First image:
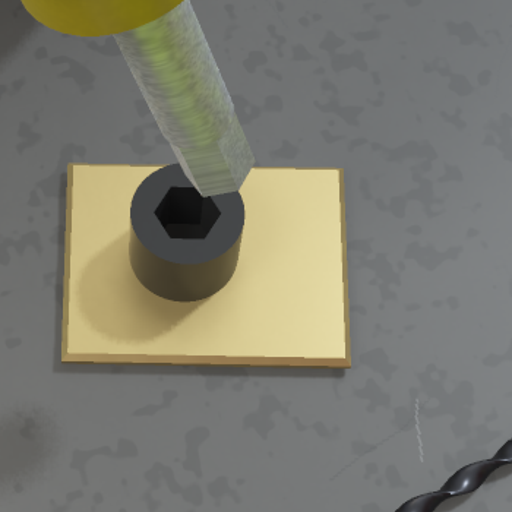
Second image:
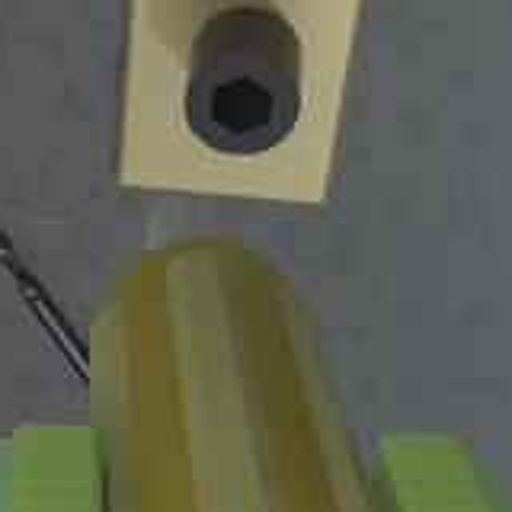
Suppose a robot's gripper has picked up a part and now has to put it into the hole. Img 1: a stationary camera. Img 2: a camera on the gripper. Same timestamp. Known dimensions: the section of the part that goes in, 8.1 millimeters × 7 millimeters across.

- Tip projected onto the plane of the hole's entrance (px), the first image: [210, 256]
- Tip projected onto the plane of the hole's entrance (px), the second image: [190, 121]
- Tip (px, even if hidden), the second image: [179, 222]

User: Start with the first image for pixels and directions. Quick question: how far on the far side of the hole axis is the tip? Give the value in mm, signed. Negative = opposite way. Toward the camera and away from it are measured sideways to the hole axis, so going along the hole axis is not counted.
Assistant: -5.7
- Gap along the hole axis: 20.8 mm
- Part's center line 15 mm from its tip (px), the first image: [183, 88]

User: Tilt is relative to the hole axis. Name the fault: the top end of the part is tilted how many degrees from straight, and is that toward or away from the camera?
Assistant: 3 degrees away from the camera

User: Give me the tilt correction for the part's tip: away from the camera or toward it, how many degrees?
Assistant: Away from the camera, 3°

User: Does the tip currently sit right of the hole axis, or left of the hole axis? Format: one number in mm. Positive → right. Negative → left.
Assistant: 3.4

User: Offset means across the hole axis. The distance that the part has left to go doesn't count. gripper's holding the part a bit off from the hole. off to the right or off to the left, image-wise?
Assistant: to the right
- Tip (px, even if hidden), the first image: [221, 170]
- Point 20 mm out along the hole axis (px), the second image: [234, 203]
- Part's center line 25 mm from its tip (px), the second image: [191, 297]
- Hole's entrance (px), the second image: [241, 105]
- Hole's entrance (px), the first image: [187, 212]
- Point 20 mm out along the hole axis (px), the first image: [195, 126]
